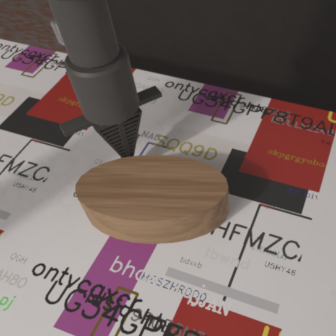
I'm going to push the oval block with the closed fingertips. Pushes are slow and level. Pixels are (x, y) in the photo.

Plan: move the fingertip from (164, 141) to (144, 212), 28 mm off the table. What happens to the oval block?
It slides, and turns counterclockwise by about 25° (seen from above).
